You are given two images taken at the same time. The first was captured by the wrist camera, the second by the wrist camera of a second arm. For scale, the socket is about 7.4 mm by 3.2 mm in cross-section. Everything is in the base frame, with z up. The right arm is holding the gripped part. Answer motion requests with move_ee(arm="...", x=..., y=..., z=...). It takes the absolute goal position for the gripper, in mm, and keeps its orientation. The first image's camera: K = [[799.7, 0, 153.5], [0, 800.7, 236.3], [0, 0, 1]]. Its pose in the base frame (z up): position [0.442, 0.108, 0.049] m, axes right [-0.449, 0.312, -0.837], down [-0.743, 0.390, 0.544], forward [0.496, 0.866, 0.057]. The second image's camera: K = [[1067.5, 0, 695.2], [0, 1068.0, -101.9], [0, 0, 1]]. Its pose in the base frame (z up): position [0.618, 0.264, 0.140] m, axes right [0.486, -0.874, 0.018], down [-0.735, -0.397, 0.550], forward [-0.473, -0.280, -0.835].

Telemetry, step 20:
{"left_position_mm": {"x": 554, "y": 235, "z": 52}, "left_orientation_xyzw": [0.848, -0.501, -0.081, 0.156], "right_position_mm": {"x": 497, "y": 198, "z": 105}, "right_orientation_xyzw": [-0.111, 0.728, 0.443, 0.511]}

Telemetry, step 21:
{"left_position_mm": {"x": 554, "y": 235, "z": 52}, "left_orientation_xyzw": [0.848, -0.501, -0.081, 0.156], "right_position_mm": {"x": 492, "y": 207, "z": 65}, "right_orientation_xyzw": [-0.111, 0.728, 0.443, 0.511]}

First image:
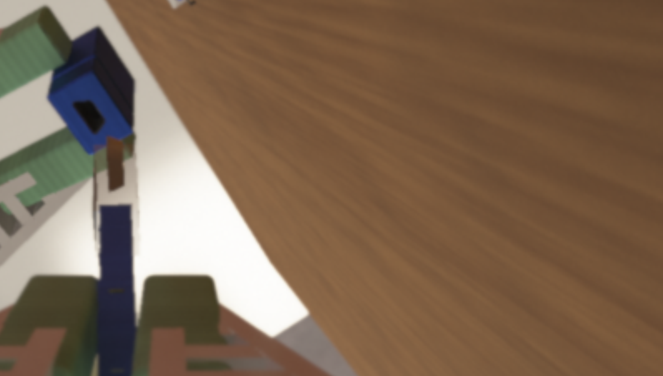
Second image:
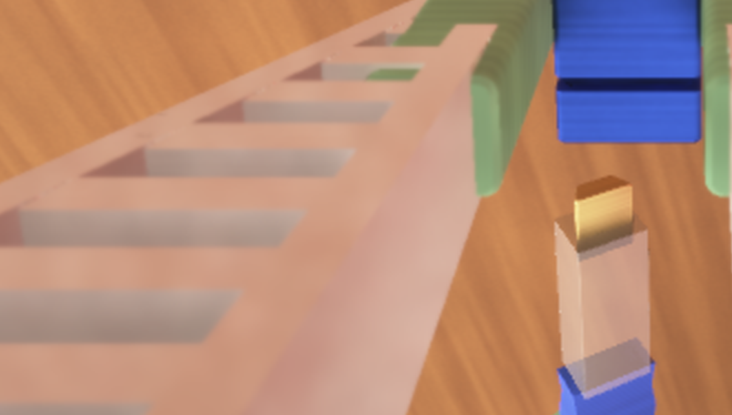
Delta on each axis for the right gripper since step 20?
{"x": -5, "y": 9, "z": -40}
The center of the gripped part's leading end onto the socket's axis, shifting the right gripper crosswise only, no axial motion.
move_ee(arm="right", x=495, y=204, z=68)
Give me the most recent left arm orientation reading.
[0.848, -0.501, -0.081, 0.156]
